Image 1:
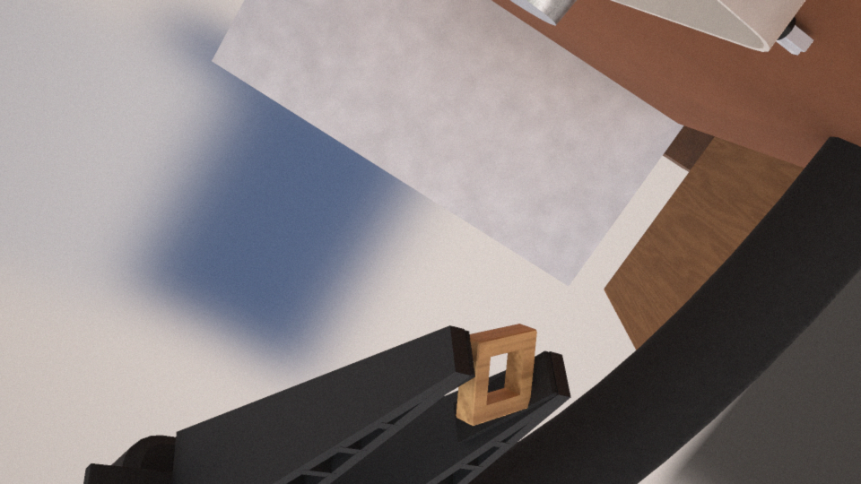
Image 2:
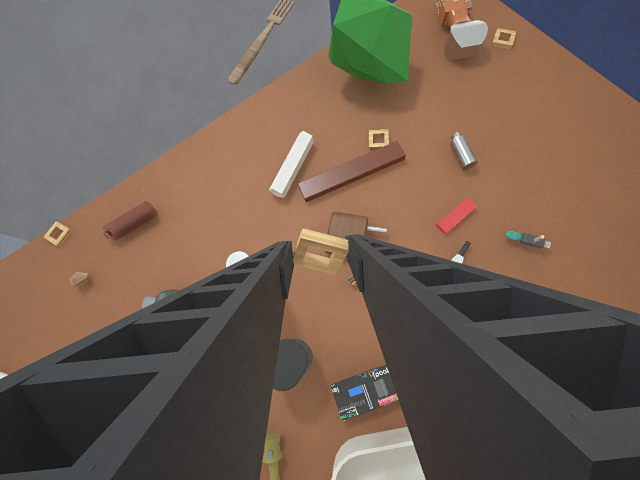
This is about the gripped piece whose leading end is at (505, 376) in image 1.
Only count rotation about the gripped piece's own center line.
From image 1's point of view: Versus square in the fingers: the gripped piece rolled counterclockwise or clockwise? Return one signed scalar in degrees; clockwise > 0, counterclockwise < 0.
-18
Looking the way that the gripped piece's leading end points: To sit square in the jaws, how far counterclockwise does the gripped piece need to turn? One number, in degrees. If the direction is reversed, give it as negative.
18
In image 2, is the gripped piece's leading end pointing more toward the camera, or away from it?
away
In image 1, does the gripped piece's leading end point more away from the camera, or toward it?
toward
